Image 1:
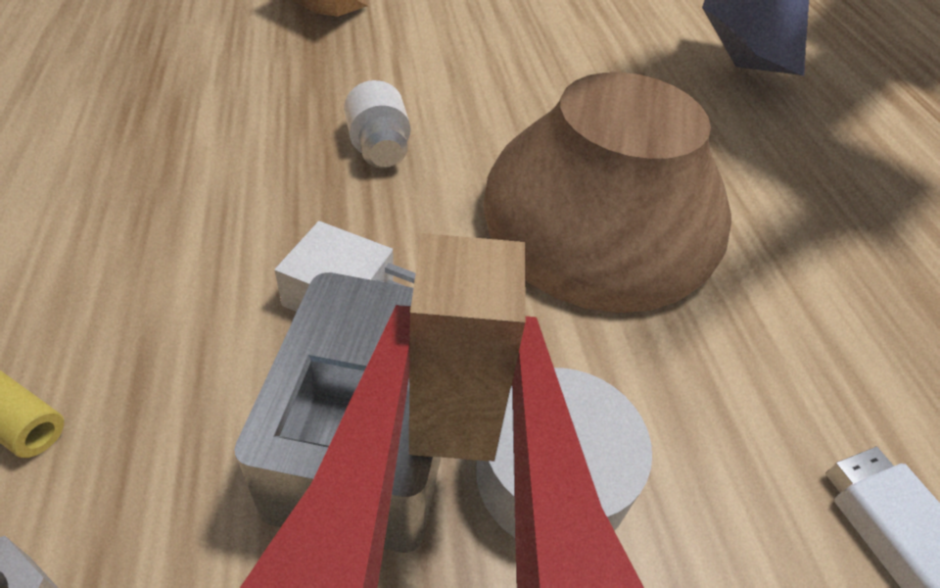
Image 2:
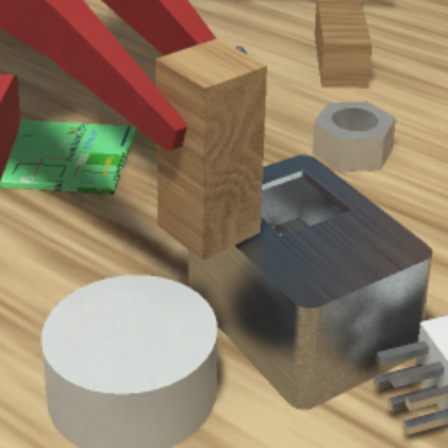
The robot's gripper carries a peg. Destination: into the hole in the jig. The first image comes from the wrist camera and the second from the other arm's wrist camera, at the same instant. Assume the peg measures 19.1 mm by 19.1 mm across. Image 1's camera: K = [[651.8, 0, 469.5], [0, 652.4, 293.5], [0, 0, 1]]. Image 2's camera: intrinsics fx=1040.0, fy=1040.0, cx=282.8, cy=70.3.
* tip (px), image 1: (454, 420)
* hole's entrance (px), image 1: (339, 402)
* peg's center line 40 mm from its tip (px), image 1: (467, 308)
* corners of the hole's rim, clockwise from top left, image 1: (310, 358), (394, 374), (371, 452), (279, 433)
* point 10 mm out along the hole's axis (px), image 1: (336, 378)
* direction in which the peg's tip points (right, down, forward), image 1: [-0.08, 0.66, 0.75]
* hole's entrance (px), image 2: (292, 201)
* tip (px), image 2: (209, 229)
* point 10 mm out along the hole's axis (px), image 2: (294, 171)
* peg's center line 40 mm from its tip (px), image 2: (210, 94)
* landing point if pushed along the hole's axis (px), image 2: (209, 233)
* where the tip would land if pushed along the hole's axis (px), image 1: (454, 423)
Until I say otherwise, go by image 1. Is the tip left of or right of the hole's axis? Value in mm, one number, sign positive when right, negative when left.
26.6
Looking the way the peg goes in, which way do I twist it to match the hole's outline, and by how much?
Clockwise, 7°
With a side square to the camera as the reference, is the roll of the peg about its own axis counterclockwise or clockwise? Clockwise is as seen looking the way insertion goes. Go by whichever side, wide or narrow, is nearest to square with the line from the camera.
counterclockwise
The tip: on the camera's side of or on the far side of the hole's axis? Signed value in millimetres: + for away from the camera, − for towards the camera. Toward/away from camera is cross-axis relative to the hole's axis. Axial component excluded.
-6.4
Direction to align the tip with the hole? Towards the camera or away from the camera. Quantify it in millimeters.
away, 6.4 mm
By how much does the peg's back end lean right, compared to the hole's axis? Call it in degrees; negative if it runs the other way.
0
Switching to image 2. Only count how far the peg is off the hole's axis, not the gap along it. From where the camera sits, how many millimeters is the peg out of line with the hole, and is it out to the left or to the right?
22.4 mm, to the left
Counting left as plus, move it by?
-22.4 mm
